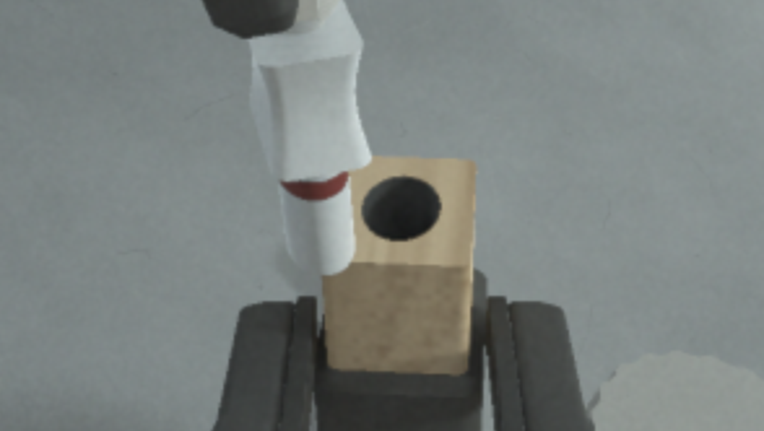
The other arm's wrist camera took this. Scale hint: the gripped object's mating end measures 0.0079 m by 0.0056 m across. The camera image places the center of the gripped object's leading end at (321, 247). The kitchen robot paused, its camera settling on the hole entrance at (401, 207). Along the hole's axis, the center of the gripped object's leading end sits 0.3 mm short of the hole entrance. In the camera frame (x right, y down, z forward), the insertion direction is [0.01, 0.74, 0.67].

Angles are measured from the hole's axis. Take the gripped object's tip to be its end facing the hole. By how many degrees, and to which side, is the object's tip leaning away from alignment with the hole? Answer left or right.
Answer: 2 degrees, right
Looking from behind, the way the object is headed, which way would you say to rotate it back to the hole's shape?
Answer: Clockwise.
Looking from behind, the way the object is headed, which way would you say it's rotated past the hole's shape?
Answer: Counterclockwise.
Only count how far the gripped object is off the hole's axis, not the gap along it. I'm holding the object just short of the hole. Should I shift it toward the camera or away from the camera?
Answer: I should shift it away from the camera.
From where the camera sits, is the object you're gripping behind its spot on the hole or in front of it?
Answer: In front
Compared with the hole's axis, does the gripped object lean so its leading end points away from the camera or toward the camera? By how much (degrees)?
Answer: toward, 1 degree
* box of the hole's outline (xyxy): [362, 176, 439, 240]
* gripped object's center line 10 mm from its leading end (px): (310, 146)
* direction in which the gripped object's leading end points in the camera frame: [0.04, 0.75, 0.66]
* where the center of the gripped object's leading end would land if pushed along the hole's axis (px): (321, 250)
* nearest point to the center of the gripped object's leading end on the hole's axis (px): (401, 205)
